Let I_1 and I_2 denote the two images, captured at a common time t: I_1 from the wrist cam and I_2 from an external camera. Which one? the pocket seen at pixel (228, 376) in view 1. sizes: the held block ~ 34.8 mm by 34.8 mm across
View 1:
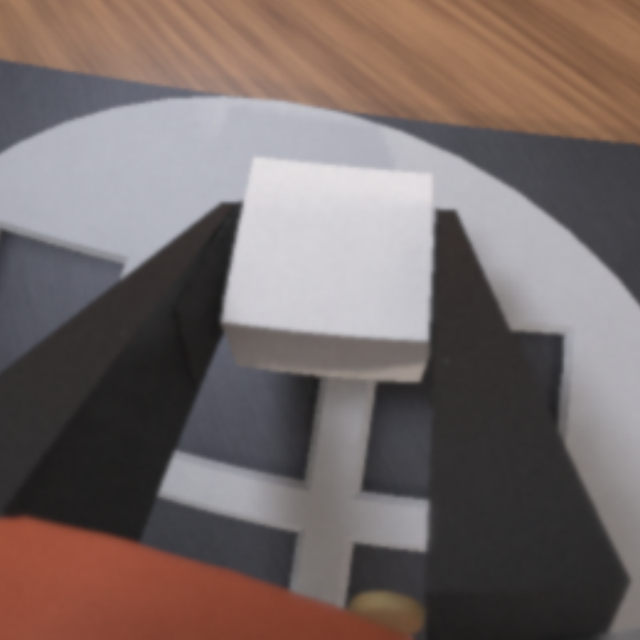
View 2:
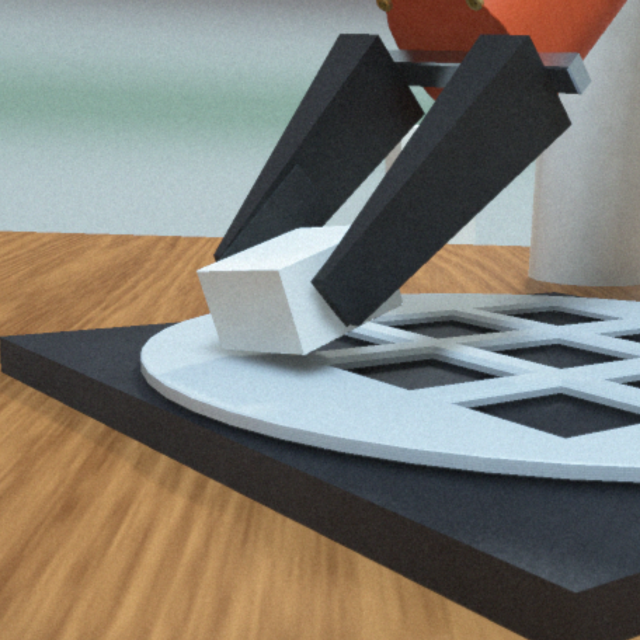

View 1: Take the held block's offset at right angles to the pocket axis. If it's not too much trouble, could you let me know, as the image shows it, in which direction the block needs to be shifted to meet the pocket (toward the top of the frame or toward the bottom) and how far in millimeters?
Toward the bottom of the frame, 18 mm
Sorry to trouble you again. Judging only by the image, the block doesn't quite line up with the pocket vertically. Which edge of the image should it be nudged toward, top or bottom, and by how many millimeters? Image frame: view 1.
Bottom, 18 mm
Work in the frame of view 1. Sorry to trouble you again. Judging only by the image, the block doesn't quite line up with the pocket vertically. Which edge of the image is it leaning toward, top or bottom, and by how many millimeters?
Top, 18 mm
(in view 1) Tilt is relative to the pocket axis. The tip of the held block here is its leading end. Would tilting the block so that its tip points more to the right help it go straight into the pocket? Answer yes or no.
yes
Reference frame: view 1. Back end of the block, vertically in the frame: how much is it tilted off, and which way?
16°, up
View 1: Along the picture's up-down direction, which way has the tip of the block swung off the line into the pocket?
Downward
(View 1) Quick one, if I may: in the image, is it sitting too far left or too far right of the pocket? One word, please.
right
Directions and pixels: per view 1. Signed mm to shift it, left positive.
23 mm
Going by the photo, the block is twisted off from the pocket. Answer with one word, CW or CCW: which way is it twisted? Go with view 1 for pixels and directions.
CCW
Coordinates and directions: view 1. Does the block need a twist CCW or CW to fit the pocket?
It needs a 6° twist CW.
